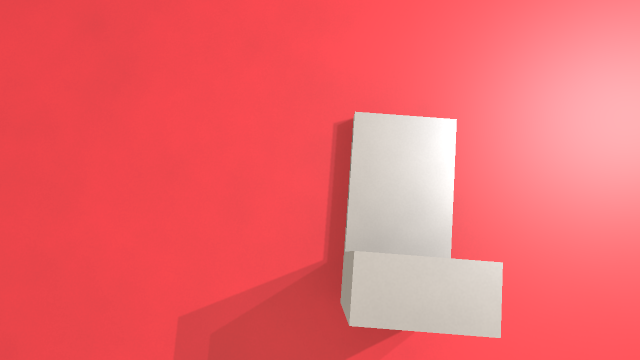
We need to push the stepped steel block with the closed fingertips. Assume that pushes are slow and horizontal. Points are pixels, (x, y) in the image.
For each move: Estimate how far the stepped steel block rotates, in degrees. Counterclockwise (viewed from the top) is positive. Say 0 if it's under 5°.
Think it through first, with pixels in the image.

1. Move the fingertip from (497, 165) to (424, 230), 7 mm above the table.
Center of mass: (404, 253)
The line of the push goes through the center of mass.
The fingertip meets that side 45° from head-on, so it slides along it, and the force ends up right of the center of mass.
That turns it counterclockwise.
Answer: 18
